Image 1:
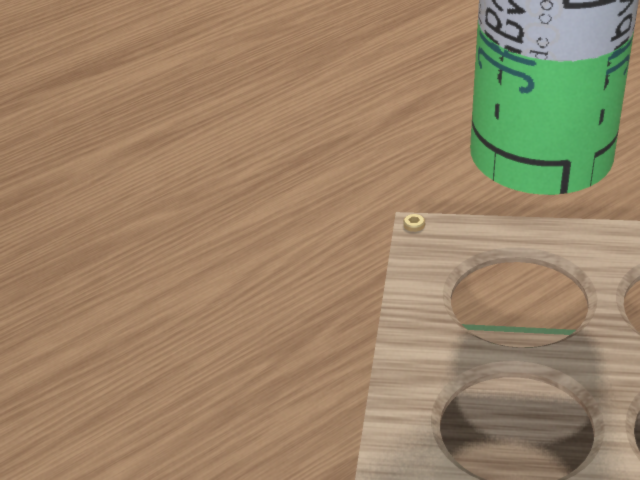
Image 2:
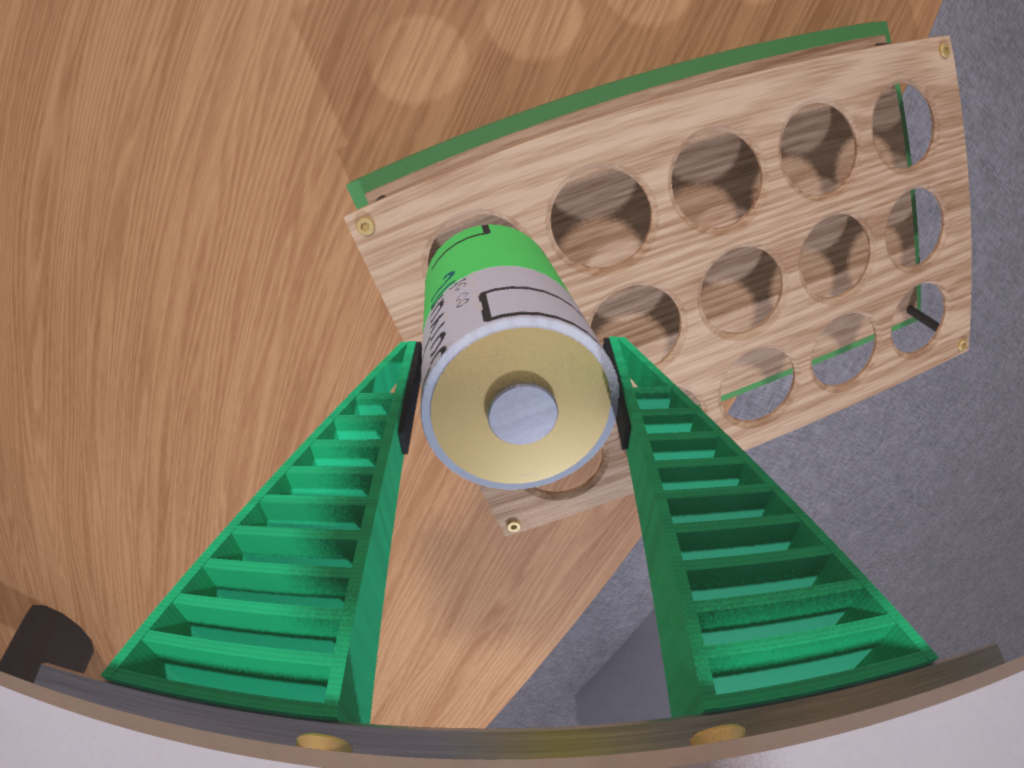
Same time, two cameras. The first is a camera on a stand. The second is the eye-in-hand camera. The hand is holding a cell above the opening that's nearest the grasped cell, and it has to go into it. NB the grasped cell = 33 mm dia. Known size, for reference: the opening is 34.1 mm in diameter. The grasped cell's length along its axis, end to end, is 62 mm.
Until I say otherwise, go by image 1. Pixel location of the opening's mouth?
(519, 295)
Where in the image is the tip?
(541, 152)
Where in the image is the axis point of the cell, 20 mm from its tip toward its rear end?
(549, 79)
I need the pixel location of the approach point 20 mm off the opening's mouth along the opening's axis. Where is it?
(522, 232)
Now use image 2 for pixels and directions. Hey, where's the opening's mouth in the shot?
(480, 266)
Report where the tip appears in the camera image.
(489, 286)
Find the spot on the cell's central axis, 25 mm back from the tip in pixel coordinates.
(499, 324)
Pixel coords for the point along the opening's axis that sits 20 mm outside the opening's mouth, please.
(482, 285)
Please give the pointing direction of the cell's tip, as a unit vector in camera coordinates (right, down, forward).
[-0.12, -0.48, 0.87]
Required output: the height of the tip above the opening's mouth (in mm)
39
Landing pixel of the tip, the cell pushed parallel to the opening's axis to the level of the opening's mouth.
(483, 247)
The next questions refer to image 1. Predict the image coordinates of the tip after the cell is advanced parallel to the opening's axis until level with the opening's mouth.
(533, 281)
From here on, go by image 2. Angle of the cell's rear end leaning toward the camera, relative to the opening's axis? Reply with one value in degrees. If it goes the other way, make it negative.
-1
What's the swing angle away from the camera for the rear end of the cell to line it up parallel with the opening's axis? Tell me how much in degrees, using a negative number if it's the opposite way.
-1
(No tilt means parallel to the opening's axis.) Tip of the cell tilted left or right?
Left
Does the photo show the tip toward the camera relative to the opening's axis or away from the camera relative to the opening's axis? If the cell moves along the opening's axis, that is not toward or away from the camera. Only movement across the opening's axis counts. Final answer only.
toward
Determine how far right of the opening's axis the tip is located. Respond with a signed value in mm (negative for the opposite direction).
2
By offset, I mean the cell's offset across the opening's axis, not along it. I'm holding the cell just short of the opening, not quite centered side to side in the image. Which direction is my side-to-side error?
Rightward.
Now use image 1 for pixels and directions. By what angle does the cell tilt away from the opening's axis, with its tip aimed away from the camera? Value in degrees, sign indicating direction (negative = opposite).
1
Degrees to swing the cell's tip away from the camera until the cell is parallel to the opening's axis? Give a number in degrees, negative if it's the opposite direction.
-1
